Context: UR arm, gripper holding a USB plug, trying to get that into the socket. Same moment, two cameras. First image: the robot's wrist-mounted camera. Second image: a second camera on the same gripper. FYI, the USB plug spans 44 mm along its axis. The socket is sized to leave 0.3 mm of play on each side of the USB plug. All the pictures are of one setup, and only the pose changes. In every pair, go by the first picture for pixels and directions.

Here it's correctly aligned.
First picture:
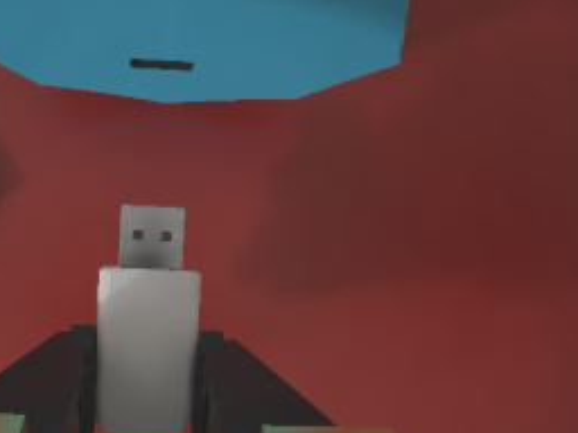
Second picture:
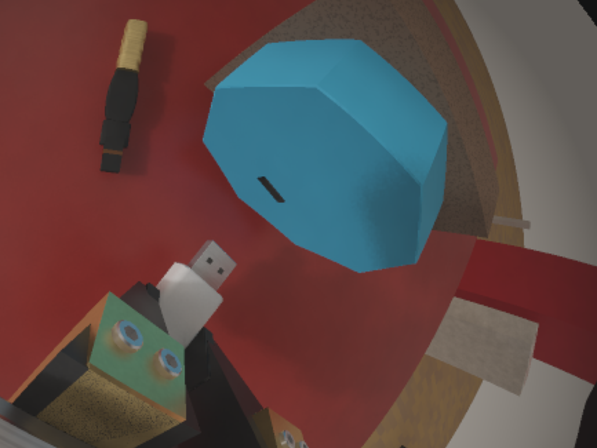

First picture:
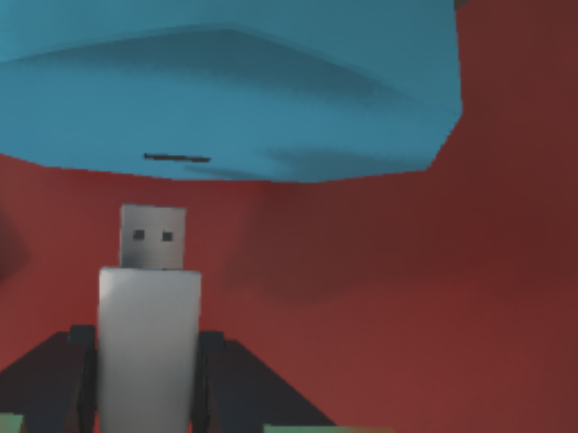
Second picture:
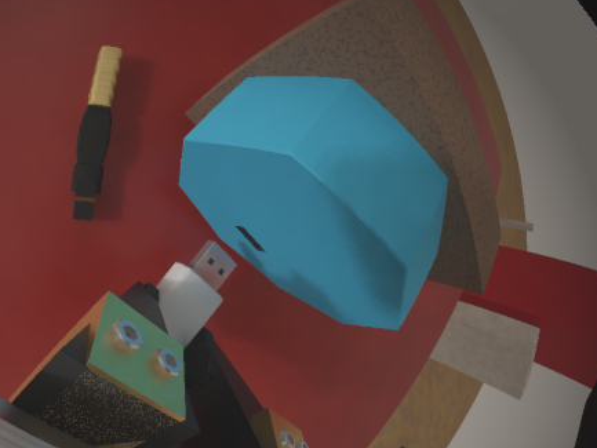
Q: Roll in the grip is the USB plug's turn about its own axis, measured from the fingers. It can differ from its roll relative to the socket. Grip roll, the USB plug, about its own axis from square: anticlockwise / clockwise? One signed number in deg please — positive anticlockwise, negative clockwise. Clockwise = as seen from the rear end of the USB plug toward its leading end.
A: -6
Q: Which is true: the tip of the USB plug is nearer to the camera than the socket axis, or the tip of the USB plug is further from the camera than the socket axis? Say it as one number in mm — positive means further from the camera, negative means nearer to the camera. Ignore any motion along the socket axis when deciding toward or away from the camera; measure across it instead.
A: +2.3
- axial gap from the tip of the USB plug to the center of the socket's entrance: 9.2 mm

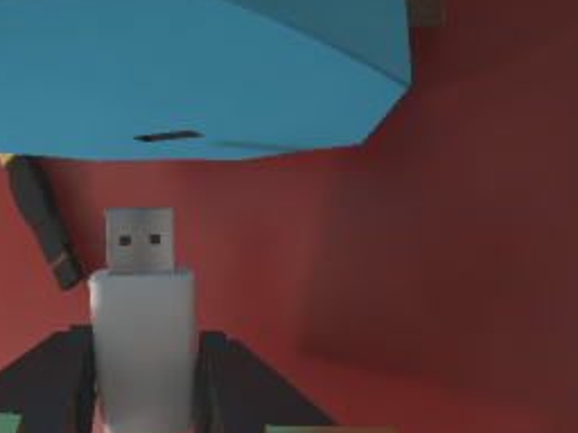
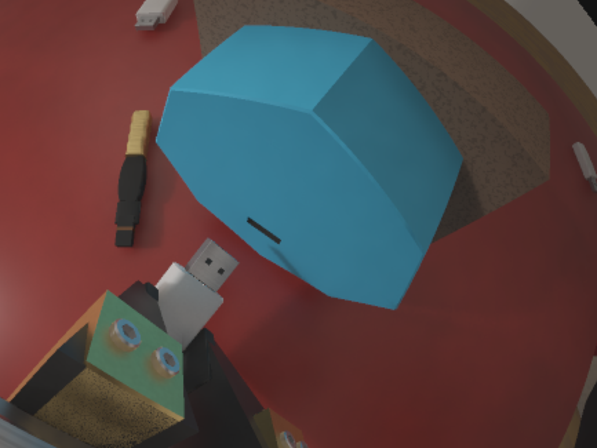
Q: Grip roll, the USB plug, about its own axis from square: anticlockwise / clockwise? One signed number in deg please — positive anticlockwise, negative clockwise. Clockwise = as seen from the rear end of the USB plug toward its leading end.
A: -1
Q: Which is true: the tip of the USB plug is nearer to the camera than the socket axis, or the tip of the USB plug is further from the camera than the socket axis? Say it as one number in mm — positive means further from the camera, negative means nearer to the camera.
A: +4.7
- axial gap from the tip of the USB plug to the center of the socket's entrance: 12.3 mm
